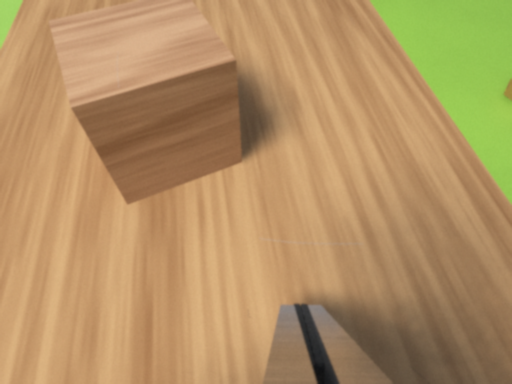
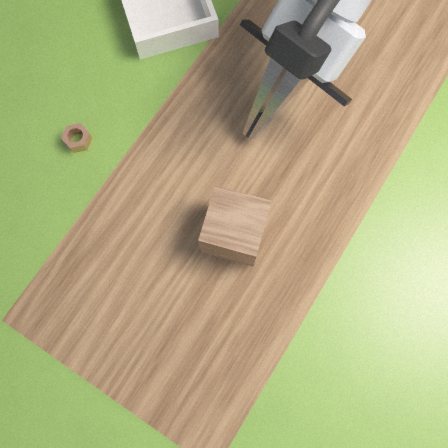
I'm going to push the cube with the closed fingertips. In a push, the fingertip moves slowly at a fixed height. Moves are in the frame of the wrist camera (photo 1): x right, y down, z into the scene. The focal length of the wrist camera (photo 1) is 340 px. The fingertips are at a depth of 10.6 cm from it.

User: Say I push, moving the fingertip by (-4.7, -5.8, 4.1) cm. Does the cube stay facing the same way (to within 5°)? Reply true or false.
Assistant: true

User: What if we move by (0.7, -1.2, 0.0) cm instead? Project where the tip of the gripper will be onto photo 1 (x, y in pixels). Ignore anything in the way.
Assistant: (323, 275)

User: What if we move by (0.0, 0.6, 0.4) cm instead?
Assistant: (298, 330)
